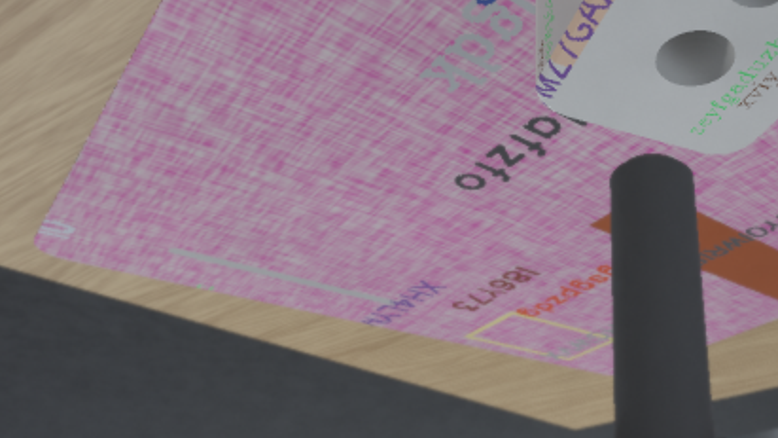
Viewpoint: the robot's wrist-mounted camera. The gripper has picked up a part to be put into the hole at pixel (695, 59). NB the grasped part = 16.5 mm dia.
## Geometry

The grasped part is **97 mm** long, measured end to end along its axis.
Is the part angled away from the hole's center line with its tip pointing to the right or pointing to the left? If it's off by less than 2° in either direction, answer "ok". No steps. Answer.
ok

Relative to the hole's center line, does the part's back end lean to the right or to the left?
Left

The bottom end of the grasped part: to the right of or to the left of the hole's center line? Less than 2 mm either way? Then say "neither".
Left

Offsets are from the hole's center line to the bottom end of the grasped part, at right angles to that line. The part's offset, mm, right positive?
-11 mm

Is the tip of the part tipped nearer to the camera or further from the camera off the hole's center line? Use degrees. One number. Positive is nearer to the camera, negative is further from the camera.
-0.8
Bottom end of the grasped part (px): (651, 171)
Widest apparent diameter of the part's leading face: 63 px
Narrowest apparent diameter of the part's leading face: 35 px
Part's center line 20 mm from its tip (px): (655, 262)
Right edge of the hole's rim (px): (735, 55)
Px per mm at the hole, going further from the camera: 3.2
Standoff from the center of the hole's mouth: 29 mm
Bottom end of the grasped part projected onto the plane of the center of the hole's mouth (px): (642, 60)
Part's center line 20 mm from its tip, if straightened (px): (659, 262)
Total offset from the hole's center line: 12 mm
